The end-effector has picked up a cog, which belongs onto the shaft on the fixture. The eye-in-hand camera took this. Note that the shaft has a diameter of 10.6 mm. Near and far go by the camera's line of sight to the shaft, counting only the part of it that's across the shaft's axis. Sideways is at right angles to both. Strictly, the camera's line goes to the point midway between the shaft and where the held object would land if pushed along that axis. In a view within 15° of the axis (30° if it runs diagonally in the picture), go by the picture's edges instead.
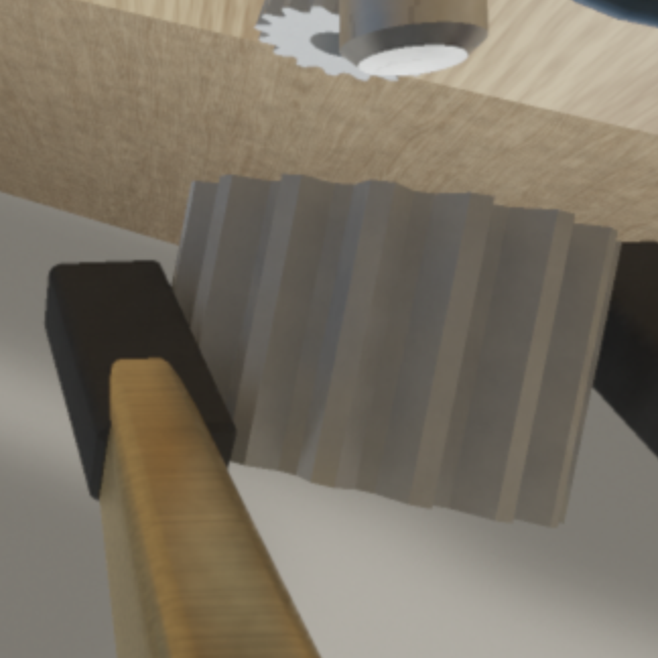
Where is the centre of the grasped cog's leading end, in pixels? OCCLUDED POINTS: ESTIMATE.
[386, 214]
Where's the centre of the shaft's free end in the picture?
[411, 61]
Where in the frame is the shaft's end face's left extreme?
[358, 67]
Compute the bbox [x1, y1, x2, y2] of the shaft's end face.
[358, 45, 467, 75]
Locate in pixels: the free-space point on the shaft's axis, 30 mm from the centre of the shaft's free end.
[416, 433]
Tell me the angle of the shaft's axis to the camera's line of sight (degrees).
74 degrees
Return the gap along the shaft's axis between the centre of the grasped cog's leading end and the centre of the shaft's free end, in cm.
1.26 cm
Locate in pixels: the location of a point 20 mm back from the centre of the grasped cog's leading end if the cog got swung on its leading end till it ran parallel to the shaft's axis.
[389, 464]
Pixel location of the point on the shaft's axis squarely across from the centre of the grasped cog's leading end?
[413, 214]
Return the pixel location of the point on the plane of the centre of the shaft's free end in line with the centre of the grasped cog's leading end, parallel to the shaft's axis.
[385, 62]
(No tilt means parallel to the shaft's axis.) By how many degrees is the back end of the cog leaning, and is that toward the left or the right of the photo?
11°, toward the left.
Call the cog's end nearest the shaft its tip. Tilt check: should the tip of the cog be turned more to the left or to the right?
left
